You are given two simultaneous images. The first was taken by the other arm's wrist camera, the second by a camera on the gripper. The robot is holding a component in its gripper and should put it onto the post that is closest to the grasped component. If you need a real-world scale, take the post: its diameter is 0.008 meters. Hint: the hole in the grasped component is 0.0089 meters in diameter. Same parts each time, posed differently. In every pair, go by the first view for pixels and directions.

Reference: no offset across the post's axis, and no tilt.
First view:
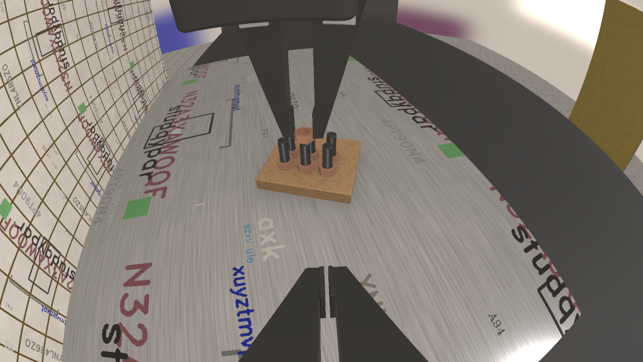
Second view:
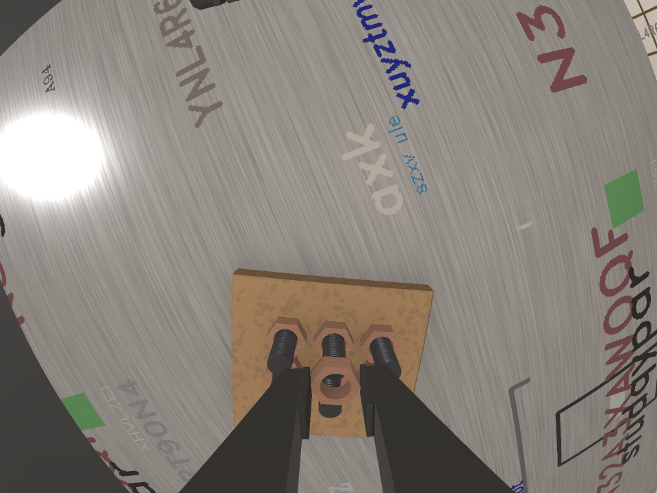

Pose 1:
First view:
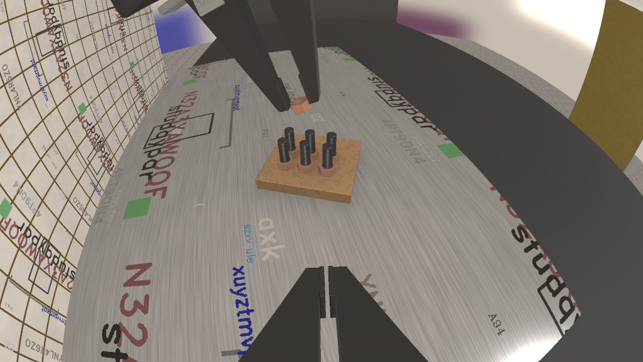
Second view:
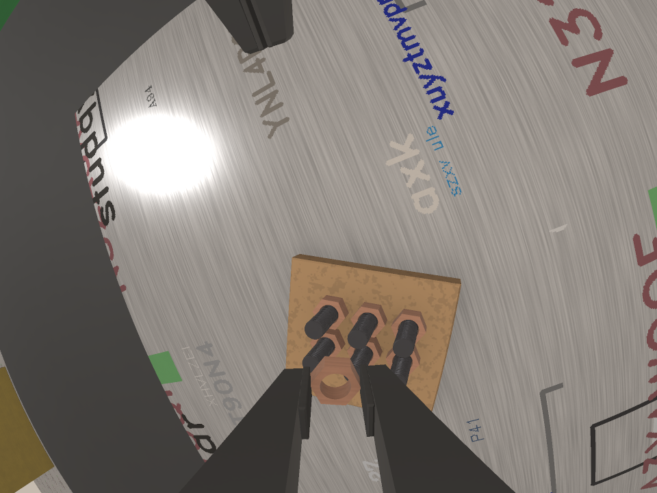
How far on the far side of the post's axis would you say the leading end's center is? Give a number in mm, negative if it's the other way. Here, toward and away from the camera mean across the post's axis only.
-0.1
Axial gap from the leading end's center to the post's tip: 27.5 mm

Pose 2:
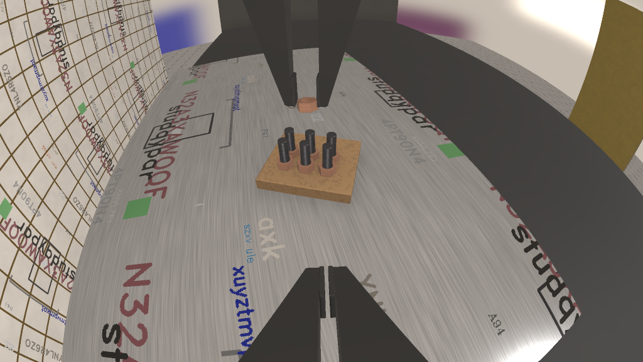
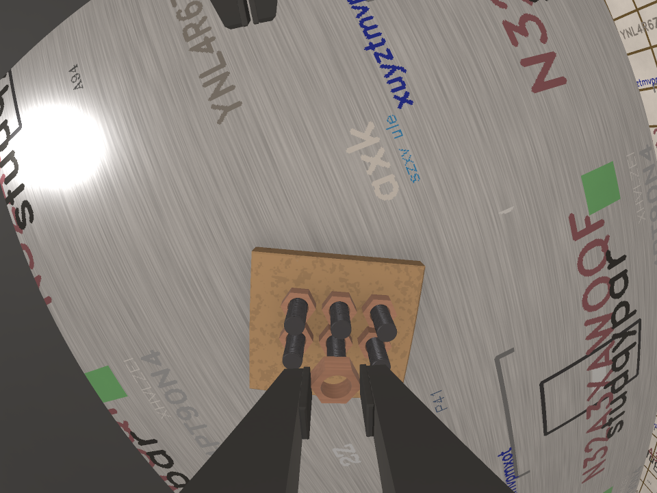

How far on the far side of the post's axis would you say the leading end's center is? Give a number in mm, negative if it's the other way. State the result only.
1.1
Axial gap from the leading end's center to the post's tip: 26.7 mm

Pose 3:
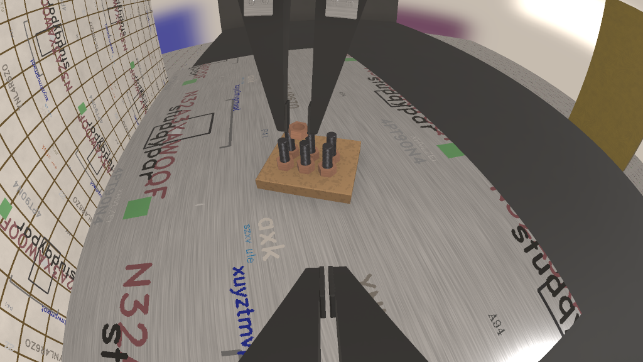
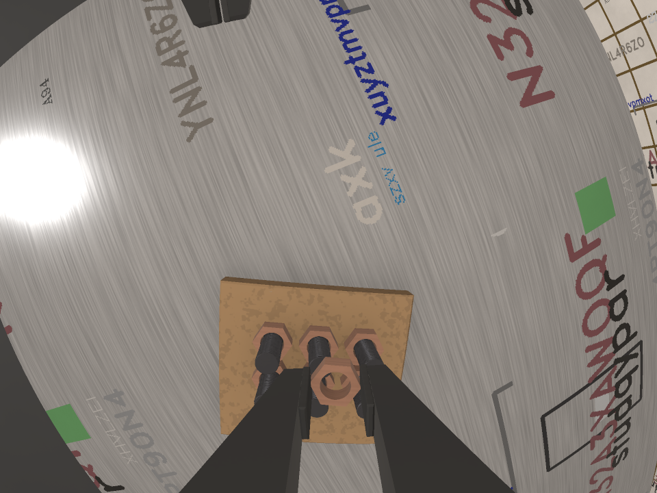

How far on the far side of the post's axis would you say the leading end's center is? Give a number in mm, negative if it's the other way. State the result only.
1.0
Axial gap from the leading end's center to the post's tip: 6.8 mm

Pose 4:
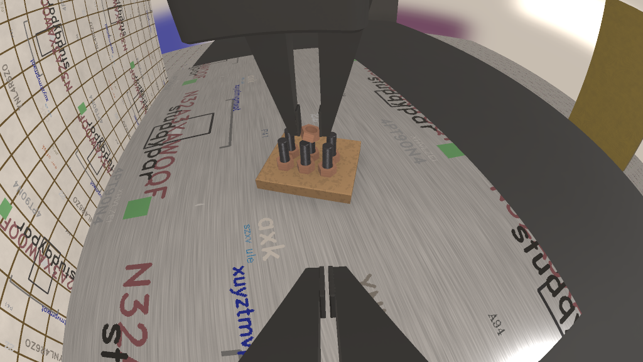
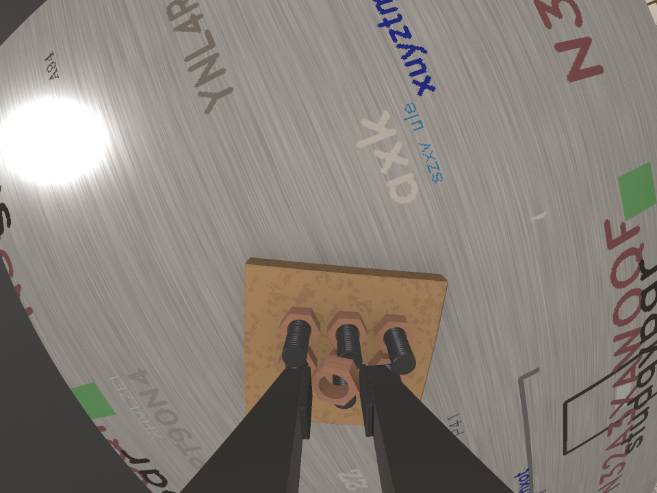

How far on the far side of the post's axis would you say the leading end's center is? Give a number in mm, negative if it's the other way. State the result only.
1.1
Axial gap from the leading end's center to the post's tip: 3.8 mm
